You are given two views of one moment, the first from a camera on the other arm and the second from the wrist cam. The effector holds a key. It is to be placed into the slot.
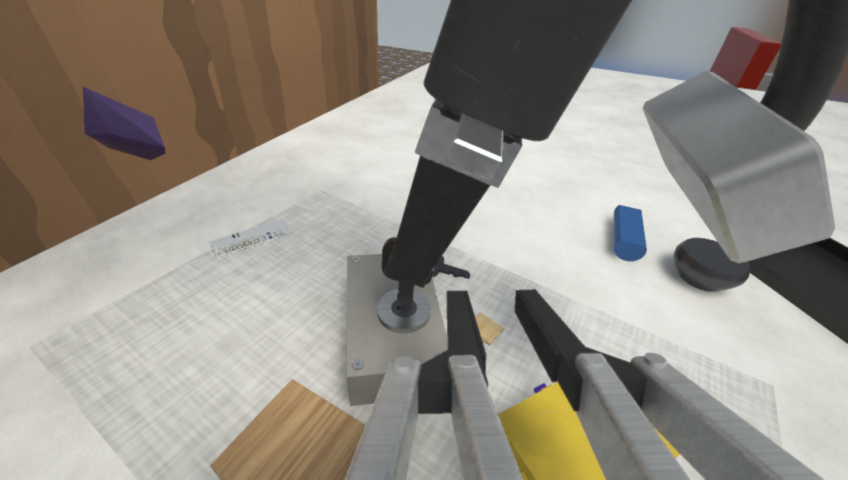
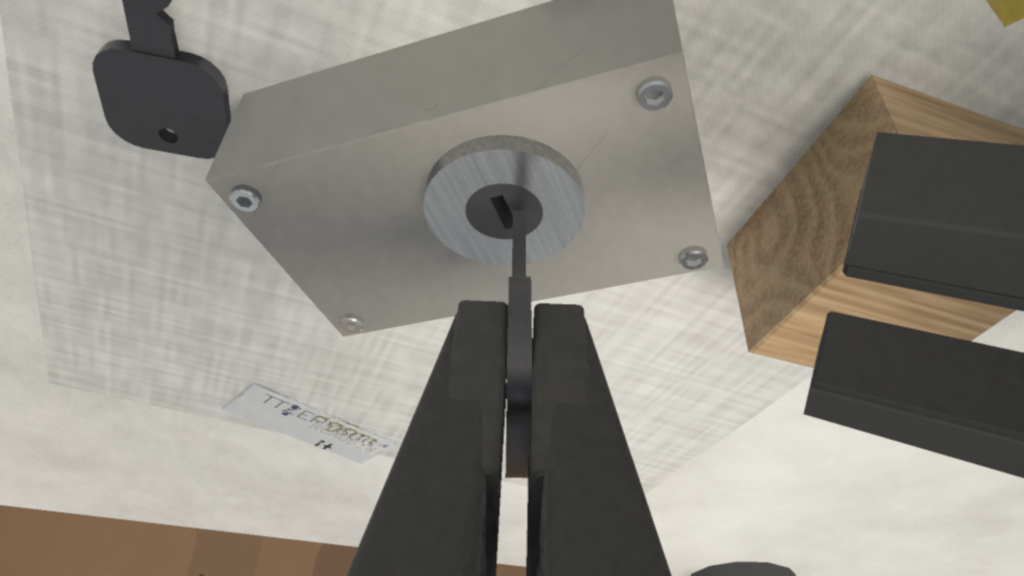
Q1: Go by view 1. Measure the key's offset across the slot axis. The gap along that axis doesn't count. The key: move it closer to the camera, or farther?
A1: Farther
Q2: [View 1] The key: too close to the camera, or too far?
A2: Too close
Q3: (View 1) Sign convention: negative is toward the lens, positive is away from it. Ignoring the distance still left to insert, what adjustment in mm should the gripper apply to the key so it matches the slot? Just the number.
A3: 2.8
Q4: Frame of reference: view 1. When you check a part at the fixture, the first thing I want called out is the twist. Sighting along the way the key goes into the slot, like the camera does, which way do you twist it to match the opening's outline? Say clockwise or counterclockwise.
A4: counterclockwise
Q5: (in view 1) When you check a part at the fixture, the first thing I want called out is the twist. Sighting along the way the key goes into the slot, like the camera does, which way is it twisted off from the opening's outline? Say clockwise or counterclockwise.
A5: clockwise
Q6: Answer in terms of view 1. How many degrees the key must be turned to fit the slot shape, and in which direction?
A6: 20° counterclockwise
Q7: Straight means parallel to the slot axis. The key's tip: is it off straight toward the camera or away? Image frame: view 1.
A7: Away, by 2°.
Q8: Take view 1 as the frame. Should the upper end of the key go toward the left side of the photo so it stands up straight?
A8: Yes
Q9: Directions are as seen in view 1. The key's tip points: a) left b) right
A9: a
